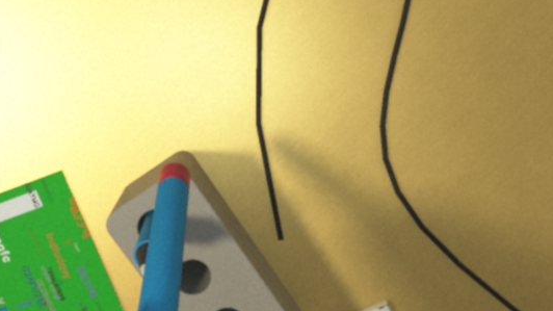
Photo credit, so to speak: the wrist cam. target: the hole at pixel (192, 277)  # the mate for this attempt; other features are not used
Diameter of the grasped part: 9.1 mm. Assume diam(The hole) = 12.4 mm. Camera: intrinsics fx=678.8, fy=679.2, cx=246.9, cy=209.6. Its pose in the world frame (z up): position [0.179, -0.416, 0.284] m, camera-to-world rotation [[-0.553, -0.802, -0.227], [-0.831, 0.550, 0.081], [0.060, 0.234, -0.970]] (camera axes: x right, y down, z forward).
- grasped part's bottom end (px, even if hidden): (175, 174)
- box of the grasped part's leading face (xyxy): [163, 163, 187, 184]
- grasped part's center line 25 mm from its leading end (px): (169, 223)
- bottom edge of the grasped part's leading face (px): (176, 184)
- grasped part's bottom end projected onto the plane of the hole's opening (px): (177, 163)
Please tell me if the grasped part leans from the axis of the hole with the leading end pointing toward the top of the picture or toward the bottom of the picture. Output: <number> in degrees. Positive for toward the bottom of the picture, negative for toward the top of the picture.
-21
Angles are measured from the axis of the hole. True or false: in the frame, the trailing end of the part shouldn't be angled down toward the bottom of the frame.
True
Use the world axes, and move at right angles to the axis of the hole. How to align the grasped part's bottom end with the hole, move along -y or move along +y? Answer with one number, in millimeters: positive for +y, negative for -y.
18.2
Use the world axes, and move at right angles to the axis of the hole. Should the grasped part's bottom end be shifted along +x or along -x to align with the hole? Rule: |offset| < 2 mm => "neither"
-x
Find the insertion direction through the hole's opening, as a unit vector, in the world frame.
[0.00, 0.00, -1.00]
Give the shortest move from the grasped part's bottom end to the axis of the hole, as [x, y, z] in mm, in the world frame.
[-34.7, 18.2, 0.0]
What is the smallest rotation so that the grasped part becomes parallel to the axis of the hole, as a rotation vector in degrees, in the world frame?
[14, 17, 0]
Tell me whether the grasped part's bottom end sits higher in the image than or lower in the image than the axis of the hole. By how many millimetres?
38.9 mm higher
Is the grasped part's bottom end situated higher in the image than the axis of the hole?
yes
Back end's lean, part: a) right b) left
b
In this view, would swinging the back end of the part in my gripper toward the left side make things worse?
Yes
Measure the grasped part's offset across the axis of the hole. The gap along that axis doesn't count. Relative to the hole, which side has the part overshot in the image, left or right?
Left
